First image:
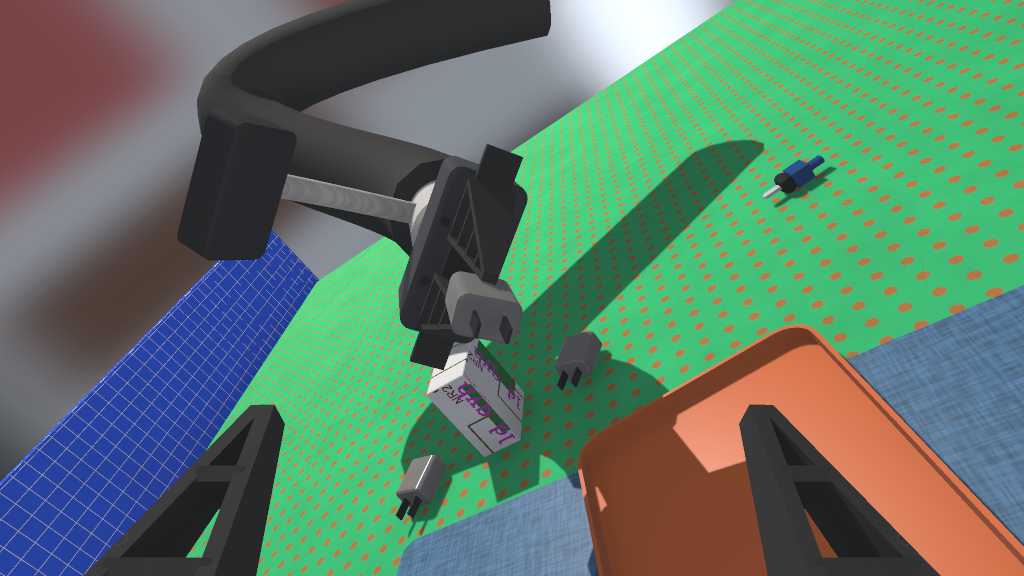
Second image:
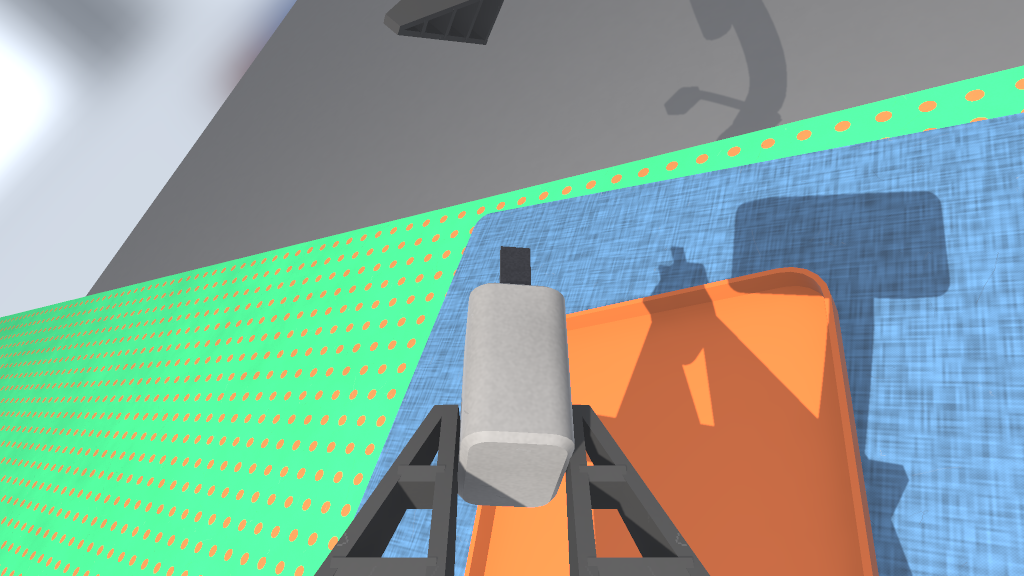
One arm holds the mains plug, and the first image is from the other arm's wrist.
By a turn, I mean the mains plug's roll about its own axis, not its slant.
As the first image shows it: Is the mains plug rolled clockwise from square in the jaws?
no
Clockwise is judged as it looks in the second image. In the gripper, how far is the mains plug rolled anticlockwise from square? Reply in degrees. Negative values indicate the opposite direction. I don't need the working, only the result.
-6
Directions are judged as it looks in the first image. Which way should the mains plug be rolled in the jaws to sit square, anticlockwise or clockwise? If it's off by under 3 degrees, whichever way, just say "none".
clockwise
